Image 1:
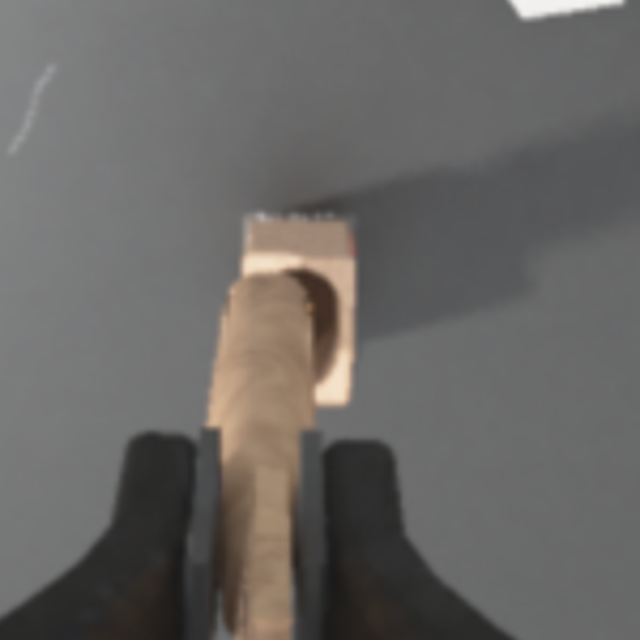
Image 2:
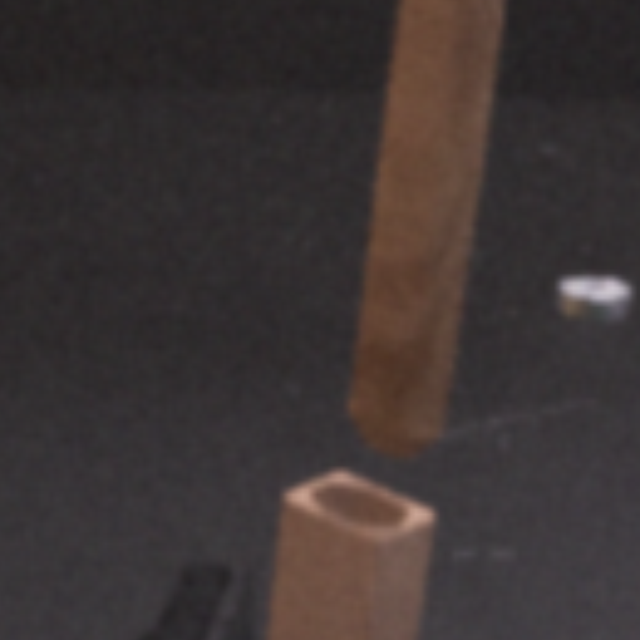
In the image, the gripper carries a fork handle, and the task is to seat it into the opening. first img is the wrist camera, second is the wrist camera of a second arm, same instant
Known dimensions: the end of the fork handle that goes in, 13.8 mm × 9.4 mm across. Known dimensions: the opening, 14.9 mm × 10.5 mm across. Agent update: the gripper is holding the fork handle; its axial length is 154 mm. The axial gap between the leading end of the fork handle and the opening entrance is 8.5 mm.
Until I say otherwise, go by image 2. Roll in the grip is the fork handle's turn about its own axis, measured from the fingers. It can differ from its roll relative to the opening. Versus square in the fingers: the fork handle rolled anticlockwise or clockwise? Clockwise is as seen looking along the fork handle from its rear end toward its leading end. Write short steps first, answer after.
Across its leading end, its midline runs from (370, 434) to (415, 456)
Square in the fingers, that would run from (369, 435) to (417, 455)
So it's rolled about 5° clockwise
=> Clockwise

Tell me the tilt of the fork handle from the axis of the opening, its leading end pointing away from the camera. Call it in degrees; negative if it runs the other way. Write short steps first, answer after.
If it were straight, the fork handle would be seen about 67° from end-on
It's seen about 66° from end-on
Its rear end leans 67 - 66 = 1° nearer to the camera, so its leading end points further from the camera
=> 1

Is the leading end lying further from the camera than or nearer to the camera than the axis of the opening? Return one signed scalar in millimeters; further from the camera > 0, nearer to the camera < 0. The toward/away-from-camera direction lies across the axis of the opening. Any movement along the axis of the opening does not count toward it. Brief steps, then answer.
Leading end at (392, 445), opening at (359, 504)
Gap along the axis ≈ 8.5 mm
Pushed straight in, it lands at (385, 501)
Its miss has a component of 6.4 px further from the camera
Scale that way ≈ 3.12 px/mm
Offset = 6.4 / 3.12 = 2.1 mm
=> 2.1

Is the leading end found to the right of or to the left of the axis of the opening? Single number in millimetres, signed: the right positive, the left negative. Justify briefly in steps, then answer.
Leading end at (392, 445), opening at (359, 504)
Gap along the axis ≈ 8.5 mm
Pushed straight in, it lands at (385, 501)
Its miss has a component of 25.0 px to the right
Scale that way ≈ 7.27 px/mm
Offset = 25.0 / 7.27 = 3.4 mm
=> 3.4
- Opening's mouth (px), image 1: (296, 329)
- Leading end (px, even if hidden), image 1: (264, 325)
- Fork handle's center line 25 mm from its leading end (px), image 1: (263, 362)
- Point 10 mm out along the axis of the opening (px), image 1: (296, 343)
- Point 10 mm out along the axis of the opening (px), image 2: (368, 437)
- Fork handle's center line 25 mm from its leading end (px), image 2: (415, 272)
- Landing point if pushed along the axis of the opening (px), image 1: (265, 314)

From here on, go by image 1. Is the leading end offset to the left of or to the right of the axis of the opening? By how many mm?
3.6 mm left

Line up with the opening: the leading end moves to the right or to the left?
Right

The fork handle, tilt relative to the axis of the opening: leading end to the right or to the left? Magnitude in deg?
1 degree left

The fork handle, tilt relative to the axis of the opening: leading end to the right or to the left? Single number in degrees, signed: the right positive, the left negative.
-1
